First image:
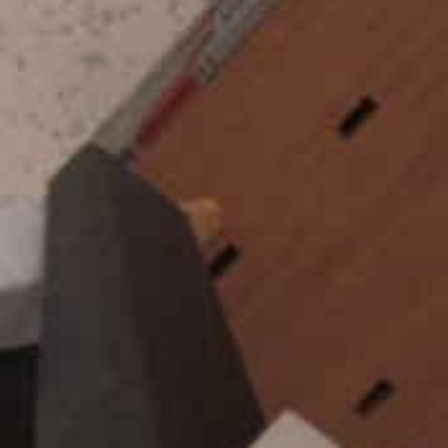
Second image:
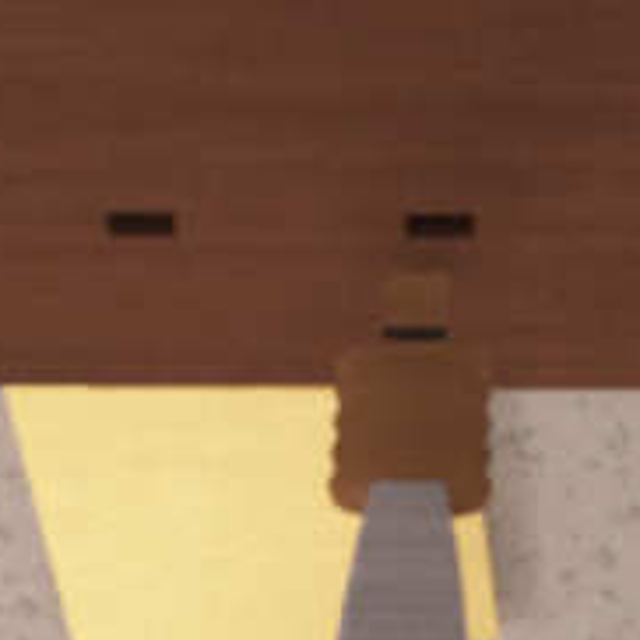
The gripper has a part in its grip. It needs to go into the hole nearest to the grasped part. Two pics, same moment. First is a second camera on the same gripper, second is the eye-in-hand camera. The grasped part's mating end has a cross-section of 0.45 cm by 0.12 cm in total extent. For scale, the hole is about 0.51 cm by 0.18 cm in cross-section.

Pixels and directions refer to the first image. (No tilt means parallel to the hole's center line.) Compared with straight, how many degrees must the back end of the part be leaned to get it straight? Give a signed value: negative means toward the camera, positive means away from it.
+11°
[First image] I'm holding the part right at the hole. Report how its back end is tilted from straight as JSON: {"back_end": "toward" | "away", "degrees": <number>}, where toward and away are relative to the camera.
{"back_end": "toward", "degrees": 11}
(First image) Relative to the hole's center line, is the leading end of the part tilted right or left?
Right
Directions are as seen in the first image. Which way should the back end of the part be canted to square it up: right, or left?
It should be canted right.
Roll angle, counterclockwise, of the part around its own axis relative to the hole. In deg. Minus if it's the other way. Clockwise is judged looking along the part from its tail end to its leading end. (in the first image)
0
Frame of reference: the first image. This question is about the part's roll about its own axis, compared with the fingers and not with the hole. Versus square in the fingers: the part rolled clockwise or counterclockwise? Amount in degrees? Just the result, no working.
Counterclockwise, 1°
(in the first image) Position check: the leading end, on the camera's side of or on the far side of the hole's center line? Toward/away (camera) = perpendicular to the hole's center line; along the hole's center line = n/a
Camera's side
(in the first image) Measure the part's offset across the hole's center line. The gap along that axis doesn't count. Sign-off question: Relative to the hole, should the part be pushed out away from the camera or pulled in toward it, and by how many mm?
Out away from the camera, 3.3 mm
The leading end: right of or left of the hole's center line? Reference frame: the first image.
Left
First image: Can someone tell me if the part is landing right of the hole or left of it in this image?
It's landing left of it.
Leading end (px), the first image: (204, 235)
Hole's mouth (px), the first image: (220, 264)
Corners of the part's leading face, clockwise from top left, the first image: (214, 217), (221, 224), (194, 254), (187, 246)
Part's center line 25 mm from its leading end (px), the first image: (129, 251)
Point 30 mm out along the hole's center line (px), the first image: (204, 372)
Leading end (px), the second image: (417, 277)
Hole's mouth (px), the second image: (439, 226)
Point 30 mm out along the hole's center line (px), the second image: (442, 427)
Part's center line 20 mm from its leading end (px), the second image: (409, 481)
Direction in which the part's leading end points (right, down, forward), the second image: [0.03, -0.72, 0.69]
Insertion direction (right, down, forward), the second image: [0.02, -0.48, 0.88]
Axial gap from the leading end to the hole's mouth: 1.2 mm
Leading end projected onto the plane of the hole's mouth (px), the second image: (417, 270)
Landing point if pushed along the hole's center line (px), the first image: (204, 232)
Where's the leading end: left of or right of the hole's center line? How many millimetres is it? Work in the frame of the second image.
Left, 1.6 mm
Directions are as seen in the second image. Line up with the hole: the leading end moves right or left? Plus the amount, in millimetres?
Right, 1.6 mm
